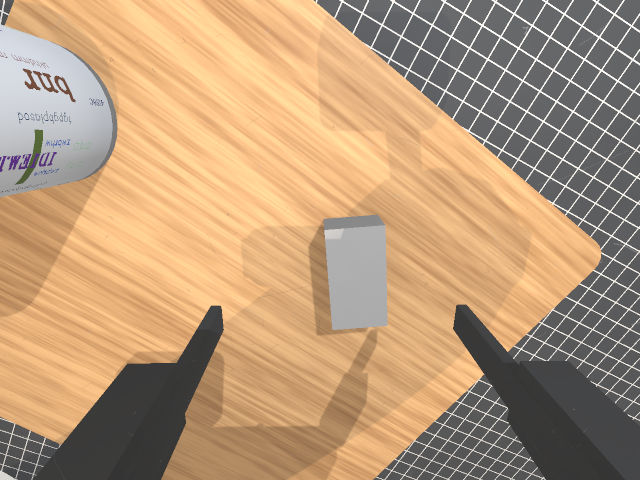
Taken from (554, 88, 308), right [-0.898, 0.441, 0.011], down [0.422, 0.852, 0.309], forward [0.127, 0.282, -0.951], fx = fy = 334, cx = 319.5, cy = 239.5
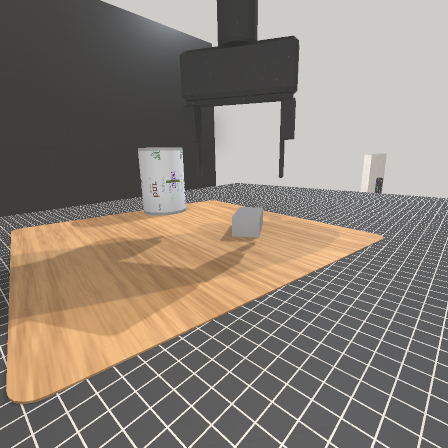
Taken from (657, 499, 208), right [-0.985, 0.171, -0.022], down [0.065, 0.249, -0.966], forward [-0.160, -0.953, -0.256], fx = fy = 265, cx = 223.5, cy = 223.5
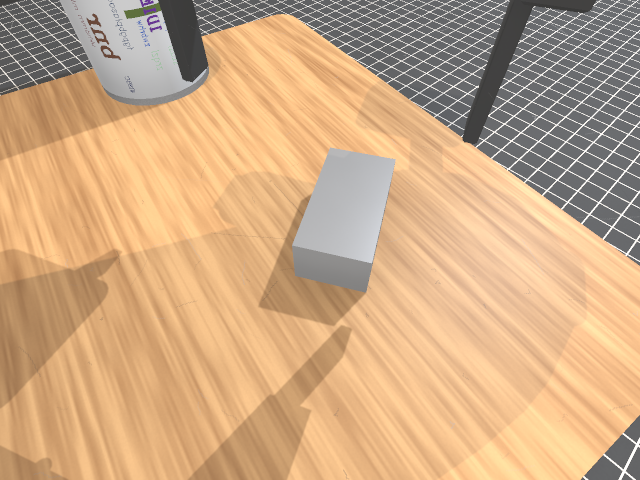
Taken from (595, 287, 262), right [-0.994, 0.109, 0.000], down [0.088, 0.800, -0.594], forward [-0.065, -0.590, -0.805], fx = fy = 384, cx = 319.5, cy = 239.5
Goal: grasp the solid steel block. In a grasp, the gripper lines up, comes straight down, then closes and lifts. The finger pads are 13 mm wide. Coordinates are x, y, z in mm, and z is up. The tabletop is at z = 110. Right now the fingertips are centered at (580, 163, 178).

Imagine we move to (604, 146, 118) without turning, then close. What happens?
A finger hits the solid steel block on the way in.

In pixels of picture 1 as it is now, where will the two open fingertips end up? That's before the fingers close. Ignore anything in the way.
(201, 259) and (368, 258)

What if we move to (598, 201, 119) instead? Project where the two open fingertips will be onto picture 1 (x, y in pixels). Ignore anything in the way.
(253, 326) and (410, 325)

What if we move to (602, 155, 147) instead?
(195, 290) and (386, 290)

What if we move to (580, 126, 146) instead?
(202, 225) and (404, 224)

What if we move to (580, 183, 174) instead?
(248, 346) and (464, 345)

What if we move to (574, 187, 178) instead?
(262, 353) and (483, 352)

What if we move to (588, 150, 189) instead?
(182, 315) and (434, 314)

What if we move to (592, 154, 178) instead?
(189, 313) and (421, 312)
